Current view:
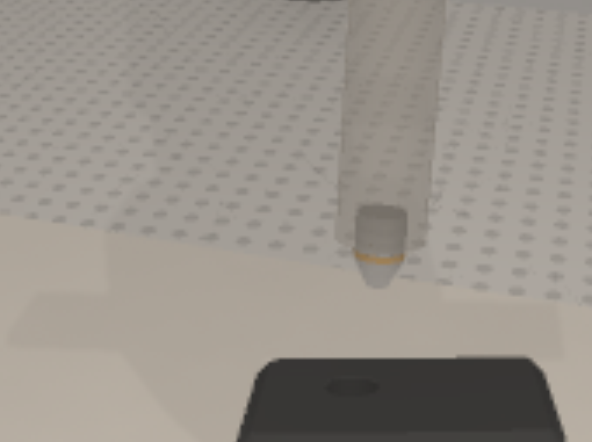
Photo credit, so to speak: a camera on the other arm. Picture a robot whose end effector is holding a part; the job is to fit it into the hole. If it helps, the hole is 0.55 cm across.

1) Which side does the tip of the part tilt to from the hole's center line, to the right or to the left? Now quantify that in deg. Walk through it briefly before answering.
Tip at (377, 284)
20 mm back along its center line: (390, 95)
If it were straight, that would be at (374, 93)
The difference has a component of 16.6 px to the right
At about 10.06 px/mm, that's 16.6 / 10.06 = 1.7 mm
Its tail end leans asin(1.7 / 20) = 5° that way, so its tip points to the left
=> 5 degrees left

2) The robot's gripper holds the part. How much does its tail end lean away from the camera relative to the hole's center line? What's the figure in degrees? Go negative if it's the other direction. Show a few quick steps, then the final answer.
If it were straight, the part would be seen about 72° from end-on
It's seen about 70° from end-on
Its tail end leans 72 - 70 = 2° nearer to the camera, so its tip points further from the camera
=> -2
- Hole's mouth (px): (352, 386)
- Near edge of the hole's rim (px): (351, 396)
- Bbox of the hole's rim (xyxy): [326, 376, 377, 396]
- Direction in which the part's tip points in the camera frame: [-0.07, 0.95, 0.31]

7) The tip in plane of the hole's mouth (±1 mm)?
No
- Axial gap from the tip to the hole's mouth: 10.5 mm
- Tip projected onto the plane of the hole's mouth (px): (378, 378)
